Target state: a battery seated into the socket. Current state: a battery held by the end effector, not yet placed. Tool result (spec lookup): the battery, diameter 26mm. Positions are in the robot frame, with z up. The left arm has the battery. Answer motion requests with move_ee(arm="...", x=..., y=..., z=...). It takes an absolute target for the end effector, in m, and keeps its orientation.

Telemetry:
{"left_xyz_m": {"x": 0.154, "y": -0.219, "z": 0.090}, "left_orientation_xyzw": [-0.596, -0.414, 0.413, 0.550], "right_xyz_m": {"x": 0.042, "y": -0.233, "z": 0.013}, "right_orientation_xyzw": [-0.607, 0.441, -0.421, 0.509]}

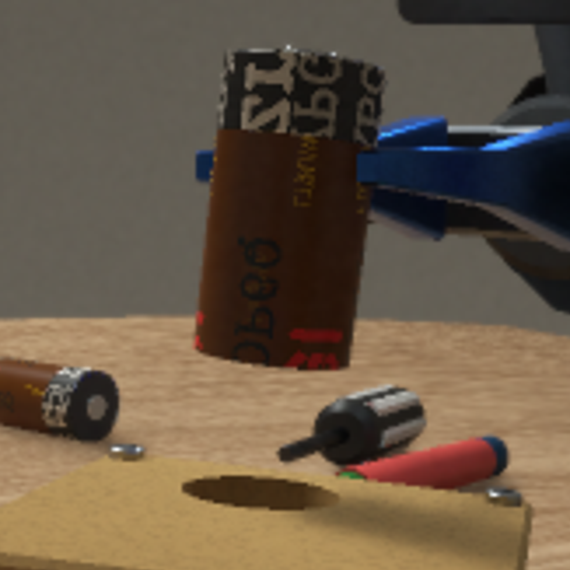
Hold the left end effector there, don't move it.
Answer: move_ee(arm="left", x=0.154, y=-0.219, z=0.090)
